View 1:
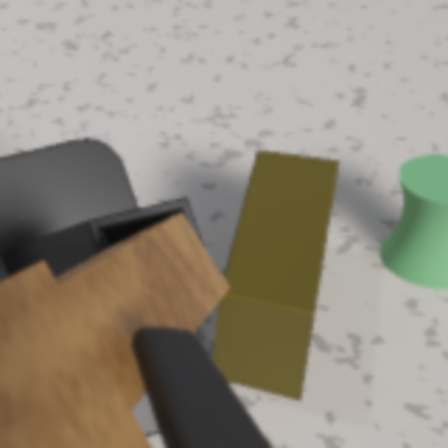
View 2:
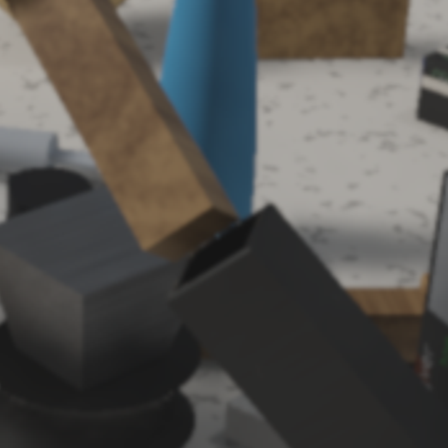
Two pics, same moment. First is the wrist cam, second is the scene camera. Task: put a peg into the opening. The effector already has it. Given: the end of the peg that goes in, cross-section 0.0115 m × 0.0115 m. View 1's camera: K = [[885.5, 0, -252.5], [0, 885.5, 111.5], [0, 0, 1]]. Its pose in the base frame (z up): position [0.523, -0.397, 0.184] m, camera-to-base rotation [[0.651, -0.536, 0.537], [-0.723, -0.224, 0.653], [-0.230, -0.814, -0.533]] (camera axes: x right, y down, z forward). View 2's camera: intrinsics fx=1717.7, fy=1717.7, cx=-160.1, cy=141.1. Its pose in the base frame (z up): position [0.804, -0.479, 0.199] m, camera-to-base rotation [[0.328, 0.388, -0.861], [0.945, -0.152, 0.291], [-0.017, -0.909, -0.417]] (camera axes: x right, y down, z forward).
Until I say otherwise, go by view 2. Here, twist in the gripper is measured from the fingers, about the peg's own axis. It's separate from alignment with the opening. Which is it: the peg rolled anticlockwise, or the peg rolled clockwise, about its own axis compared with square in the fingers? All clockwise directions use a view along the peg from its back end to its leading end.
Anticlockwise
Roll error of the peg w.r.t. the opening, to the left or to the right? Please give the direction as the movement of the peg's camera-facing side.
Right
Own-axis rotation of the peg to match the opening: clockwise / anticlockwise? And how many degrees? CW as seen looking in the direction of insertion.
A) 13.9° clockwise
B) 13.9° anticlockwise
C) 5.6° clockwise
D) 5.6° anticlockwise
A
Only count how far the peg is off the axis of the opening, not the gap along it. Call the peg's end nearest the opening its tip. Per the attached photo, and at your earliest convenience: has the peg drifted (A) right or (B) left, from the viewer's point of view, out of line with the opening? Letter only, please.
B
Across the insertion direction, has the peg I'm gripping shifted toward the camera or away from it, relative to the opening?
It has shifted away from the camera.
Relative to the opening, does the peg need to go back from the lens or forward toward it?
Forward toward the lens, 0.6 mm.
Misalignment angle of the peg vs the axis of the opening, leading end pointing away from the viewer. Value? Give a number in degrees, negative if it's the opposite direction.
-30.9
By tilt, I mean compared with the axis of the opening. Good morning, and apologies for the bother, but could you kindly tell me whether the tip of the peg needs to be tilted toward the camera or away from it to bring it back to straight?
Away
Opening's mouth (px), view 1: (154, 258)
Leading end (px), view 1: (166, 267)
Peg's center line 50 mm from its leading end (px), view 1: (62, 350)
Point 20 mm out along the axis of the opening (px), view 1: (209, 249)
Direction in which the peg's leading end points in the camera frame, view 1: [0.58, -0.02, 0.81]
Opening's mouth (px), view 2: (218, 250)
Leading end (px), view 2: (192, 234)
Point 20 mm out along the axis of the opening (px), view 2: (126, 141)
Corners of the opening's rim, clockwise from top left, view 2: (195, 252), (260, 210), (242, 248), (175, 290)
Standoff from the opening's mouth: 3.8 mm
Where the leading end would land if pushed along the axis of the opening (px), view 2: (210, 255)
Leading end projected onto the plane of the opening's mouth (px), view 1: (157, 268)
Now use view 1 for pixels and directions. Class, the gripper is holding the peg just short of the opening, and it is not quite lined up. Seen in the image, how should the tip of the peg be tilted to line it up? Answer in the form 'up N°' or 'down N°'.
down 6.9°
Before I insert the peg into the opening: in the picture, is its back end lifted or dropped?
Dropped
